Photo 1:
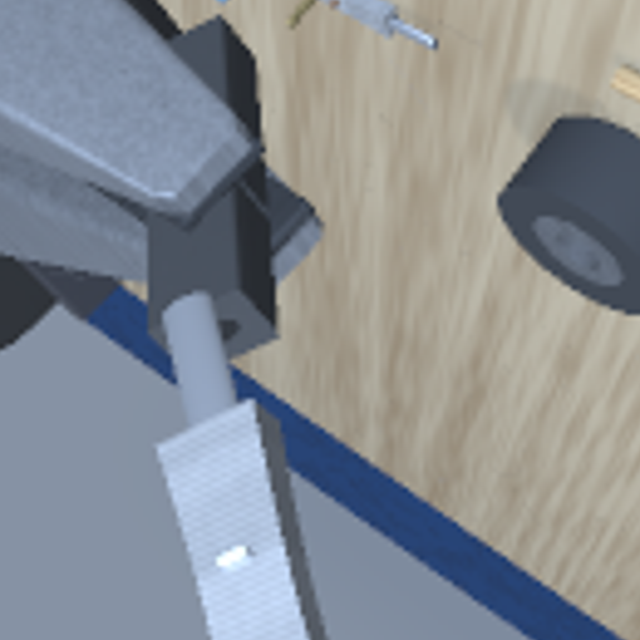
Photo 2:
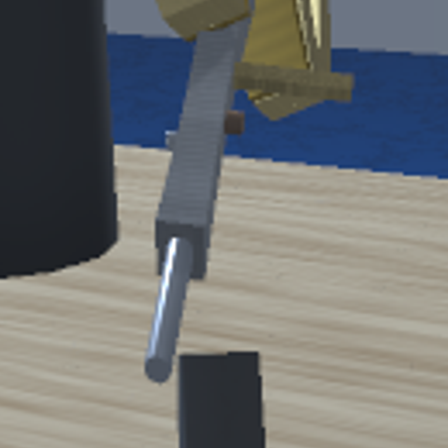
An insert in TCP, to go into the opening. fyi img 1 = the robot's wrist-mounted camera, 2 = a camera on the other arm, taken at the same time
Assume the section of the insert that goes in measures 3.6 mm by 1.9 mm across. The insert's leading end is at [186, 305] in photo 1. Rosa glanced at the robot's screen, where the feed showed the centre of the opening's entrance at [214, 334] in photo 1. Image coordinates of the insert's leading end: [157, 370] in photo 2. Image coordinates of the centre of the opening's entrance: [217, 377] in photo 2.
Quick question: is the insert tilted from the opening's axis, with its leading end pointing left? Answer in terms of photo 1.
yes
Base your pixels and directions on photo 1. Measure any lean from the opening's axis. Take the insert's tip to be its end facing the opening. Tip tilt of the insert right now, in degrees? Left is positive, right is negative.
+9°
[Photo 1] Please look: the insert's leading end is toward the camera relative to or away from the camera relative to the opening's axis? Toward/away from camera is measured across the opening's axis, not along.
toward
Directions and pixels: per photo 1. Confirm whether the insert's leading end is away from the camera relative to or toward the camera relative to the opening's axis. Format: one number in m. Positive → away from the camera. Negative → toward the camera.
-0.004
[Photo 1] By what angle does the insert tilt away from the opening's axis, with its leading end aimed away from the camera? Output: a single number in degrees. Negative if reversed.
-8
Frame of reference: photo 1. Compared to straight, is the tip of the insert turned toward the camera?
Yes
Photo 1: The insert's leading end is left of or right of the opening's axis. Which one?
left
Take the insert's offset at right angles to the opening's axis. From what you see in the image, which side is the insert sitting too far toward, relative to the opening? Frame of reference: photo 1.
The left
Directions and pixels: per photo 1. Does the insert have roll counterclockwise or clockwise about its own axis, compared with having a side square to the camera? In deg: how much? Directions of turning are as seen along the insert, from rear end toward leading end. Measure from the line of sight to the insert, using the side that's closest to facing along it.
Hard to tell from this view: somewhere between 7° counterclockwise and 38° counterclockwise. I'd look again from closer, or from another side.
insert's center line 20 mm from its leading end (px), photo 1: [252, 571]
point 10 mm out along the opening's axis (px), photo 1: [220, 449]
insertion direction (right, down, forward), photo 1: [-0.08, -0.70, 0.71]
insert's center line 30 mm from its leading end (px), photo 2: [220, 45]
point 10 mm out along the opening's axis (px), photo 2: [210, 251]
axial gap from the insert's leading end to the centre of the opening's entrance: 0.001 m
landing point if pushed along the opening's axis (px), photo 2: [157, 381]
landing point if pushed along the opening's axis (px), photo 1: [186, 296]
